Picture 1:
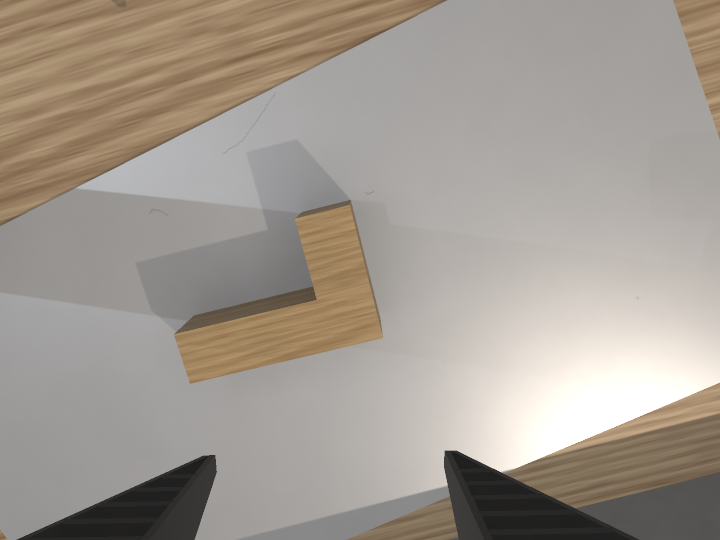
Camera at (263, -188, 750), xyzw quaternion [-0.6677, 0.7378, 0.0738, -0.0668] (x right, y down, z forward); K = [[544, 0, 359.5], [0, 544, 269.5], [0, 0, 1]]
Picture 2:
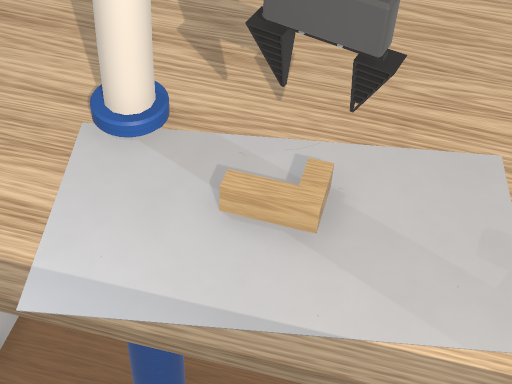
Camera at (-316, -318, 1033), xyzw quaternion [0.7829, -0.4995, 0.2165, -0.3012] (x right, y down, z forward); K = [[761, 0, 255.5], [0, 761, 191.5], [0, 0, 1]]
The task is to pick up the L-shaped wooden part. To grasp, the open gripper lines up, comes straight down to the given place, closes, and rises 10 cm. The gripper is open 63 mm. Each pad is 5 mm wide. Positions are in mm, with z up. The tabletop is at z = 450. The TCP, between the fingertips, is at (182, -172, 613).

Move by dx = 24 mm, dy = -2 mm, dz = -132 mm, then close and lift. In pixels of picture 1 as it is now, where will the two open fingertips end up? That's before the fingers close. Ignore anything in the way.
(280, 277) and (405, 274)

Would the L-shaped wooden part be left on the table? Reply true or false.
false
